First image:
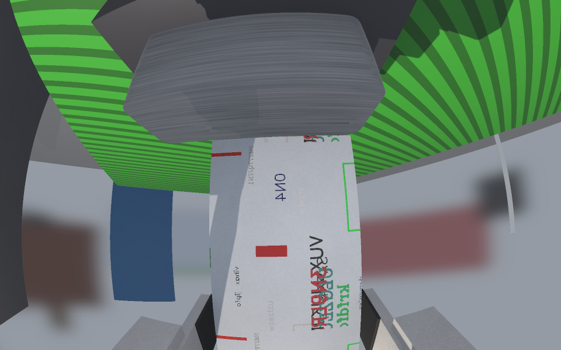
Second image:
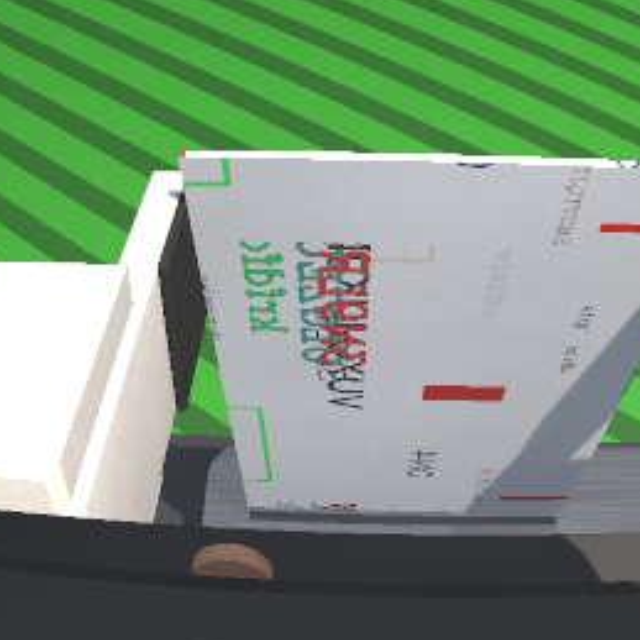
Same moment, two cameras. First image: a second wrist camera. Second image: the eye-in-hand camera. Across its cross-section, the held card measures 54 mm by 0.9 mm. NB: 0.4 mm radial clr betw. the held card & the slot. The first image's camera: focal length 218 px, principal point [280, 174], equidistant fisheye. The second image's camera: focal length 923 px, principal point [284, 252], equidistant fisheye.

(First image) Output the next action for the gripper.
It's lined up and straight, so push it straight in.
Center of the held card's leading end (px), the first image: [281, 136]
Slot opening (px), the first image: [280, 124]
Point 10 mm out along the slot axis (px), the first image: [281, 147]
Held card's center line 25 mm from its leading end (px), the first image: [283, 202]
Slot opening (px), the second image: [404, 520]
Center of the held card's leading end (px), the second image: [405, 509]
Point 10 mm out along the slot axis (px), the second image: [408, 498]
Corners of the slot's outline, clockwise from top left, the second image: [252, 510], [553, 515], [553, 525], [252, 519]
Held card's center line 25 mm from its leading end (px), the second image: [417, 446]
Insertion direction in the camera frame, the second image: [0.05, 0.62, 0.79]
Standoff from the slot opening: 5.4 mm
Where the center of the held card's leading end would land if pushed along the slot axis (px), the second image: [403, 520]
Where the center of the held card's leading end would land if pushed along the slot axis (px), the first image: [280, 124]
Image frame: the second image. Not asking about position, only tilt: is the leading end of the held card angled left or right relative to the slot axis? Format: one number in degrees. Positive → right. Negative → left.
0
